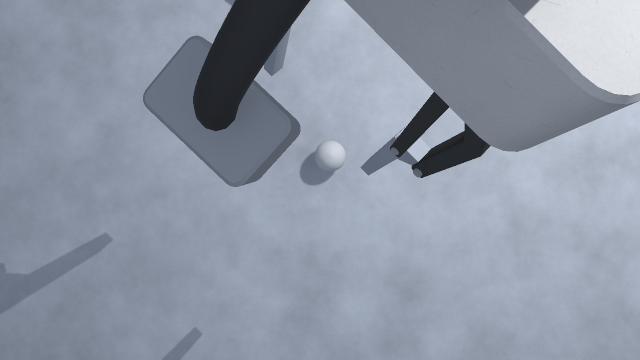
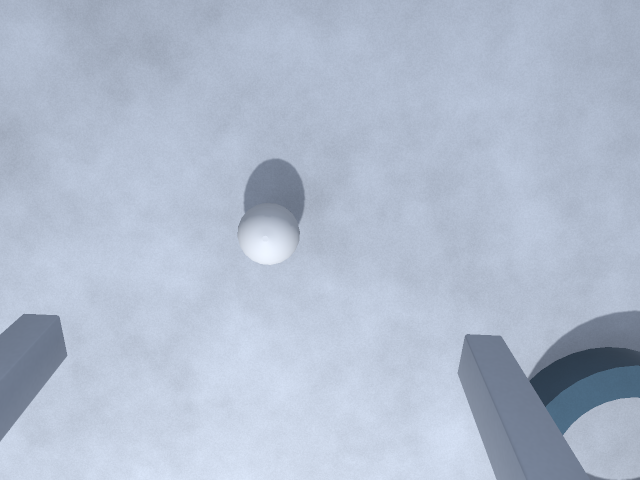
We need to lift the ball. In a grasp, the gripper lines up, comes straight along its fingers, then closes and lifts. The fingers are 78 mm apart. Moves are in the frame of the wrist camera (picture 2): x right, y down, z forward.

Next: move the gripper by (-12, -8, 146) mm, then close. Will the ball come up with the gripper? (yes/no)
no
